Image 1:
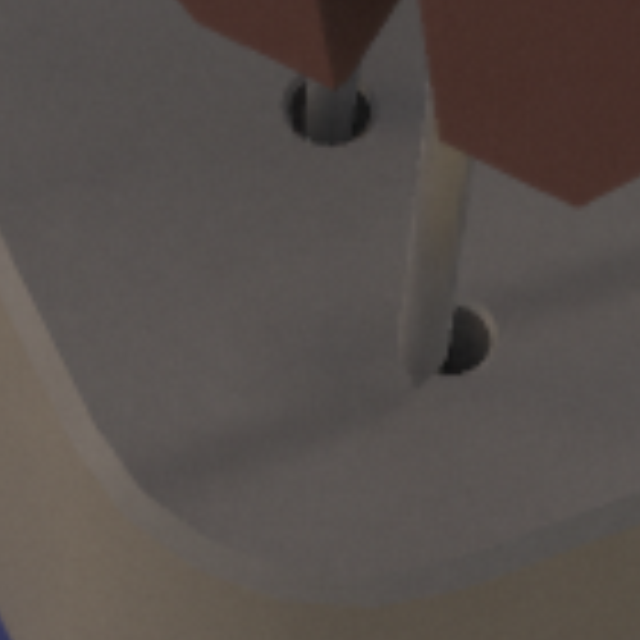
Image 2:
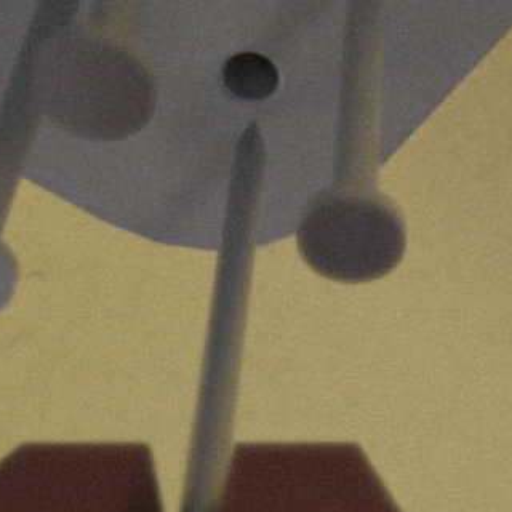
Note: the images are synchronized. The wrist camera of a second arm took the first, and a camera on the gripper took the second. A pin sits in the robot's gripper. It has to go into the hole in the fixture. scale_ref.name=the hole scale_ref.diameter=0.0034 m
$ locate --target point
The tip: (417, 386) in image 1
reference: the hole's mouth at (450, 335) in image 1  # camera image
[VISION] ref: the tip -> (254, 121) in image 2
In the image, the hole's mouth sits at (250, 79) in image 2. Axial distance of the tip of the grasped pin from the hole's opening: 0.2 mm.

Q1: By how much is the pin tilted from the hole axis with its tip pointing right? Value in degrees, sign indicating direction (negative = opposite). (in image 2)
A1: 0

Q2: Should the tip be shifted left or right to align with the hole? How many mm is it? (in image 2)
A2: left, 0.6 mm

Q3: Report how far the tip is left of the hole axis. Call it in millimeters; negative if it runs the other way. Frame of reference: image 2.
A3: -0.6

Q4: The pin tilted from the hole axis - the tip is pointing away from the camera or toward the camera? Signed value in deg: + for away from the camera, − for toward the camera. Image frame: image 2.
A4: -2

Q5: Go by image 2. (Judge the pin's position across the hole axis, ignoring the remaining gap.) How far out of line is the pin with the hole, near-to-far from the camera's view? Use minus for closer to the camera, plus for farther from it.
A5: +2.9 mm

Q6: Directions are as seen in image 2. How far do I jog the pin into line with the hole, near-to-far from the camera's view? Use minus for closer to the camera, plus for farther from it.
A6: -2.9 mm
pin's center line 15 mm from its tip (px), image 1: (441, 200)
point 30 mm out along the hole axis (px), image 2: (191, 452)
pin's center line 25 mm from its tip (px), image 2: (212, 429)
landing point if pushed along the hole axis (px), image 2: (254, 119)
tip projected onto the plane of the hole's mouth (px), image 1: (417, 387)

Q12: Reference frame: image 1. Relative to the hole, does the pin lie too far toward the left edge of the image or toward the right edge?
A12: It lies too far toward the left edge.

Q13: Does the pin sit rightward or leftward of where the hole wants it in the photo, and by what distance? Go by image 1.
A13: Leftward, 1.0 mm

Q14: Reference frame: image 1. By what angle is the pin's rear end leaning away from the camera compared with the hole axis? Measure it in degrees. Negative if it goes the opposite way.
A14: -2

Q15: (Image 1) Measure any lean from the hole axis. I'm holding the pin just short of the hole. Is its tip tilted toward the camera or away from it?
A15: Away from the camera.

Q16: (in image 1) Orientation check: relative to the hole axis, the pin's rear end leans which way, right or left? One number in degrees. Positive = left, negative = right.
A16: +1
